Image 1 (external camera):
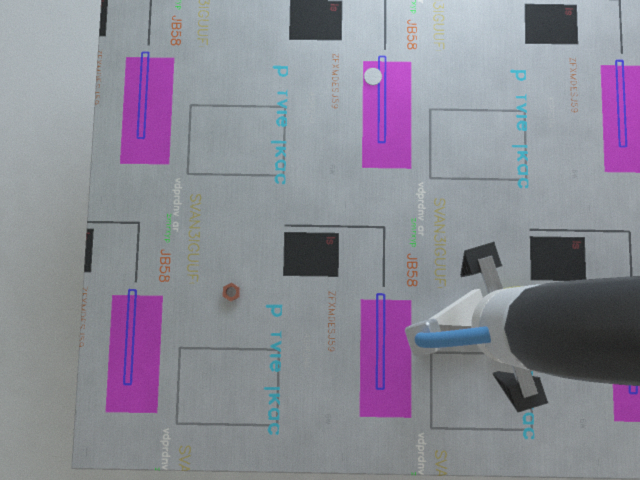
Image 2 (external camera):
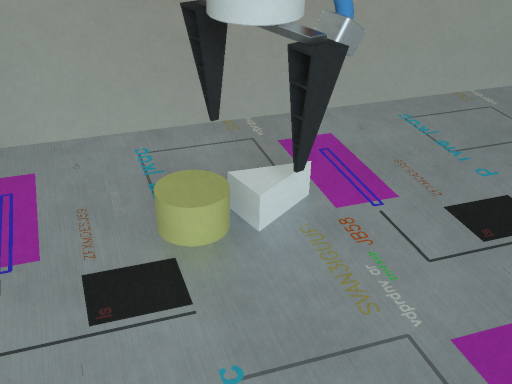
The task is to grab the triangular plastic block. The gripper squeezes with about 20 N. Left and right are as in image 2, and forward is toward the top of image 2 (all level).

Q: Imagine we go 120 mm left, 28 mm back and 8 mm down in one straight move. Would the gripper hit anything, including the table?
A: No
